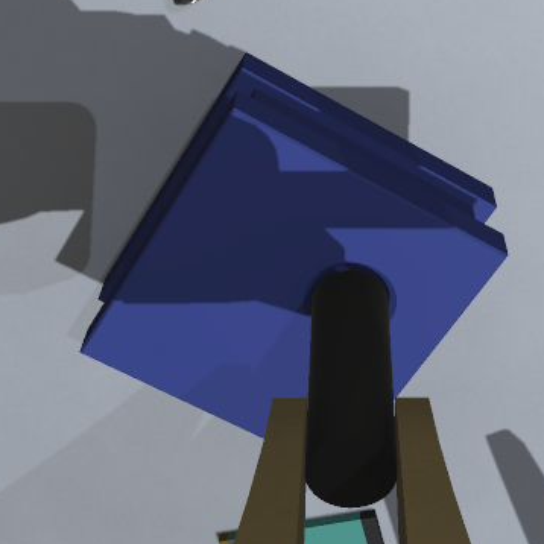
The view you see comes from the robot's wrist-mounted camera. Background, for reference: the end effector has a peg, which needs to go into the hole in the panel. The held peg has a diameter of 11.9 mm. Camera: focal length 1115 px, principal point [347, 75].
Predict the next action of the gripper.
Move the peg 1 mm further from the camera. Then push it straight in.
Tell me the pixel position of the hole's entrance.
[350, 301]
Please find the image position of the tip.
[350, 301]
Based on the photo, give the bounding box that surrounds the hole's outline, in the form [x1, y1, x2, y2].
[310, 268, 389, 334]
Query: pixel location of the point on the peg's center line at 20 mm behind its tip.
[350, 389]
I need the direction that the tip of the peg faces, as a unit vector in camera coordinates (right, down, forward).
[0.00, -0.43, 0.90]
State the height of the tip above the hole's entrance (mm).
1 mm
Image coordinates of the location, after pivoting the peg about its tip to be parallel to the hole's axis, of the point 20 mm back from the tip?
[350, 386]
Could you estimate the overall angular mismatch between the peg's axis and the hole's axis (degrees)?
2°
